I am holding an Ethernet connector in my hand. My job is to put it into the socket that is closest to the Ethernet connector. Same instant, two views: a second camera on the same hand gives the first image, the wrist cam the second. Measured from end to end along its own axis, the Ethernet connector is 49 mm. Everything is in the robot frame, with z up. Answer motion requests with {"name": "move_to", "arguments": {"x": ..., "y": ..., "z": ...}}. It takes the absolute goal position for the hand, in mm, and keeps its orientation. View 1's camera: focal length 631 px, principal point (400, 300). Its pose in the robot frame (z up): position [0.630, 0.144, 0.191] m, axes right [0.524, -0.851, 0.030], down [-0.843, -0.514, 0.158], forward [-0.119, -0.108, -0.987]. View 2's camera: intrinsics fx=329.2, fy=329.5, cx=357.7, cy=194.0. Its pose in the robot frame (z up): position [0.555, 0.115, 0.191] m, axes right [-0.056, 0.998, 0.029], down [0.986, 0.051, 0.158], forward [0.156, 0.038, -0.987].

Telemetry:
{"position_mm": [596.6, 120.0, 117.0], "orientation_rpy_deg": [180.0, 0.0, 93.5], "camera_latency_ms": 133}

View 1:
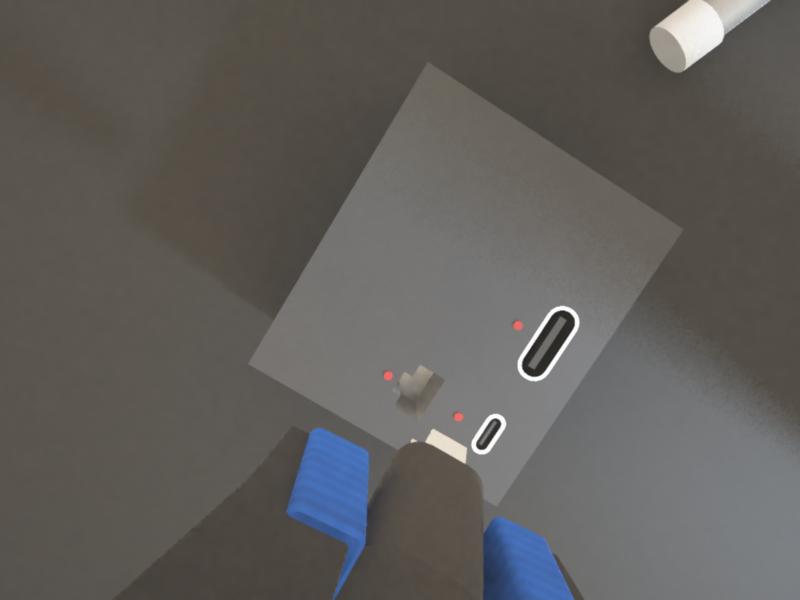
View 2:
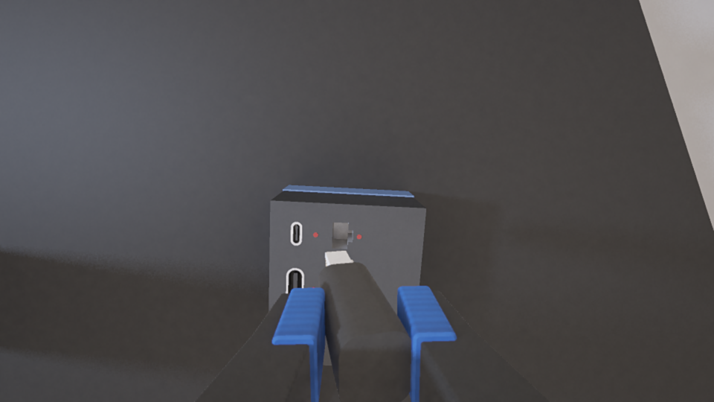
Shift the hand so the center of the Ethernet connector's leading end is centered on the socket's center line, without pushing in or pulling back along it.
{"name": "move_to", "arguments": {"x": 597.1, "y": 120.5, "z": 117.0}}
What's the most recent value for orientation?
[180.0, 0.0, 93.5]
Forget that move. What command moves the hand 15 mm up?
{"name": "move_to", "arguments": {"x": 596.6, "y": 120.0, "z": 132.0}}
